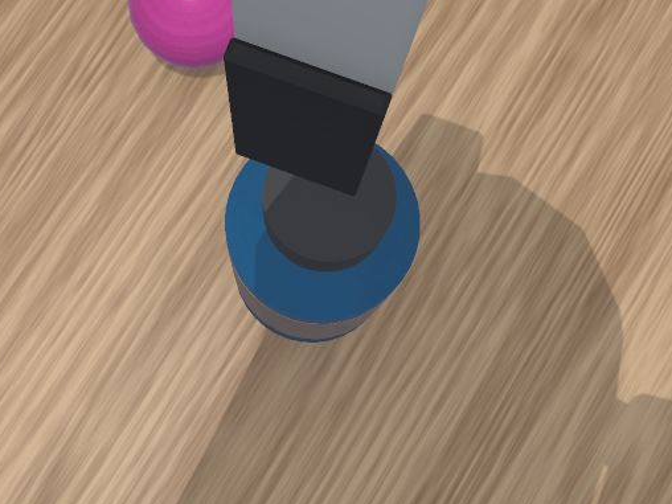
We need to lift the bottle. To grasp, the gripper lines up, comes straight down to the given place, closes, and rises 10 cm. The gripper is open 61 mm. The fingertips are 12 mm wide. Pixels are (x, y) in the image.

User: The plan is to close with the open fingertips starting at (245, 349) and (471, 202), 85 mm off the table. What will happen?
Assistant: It slips out of the fingers as they lift.
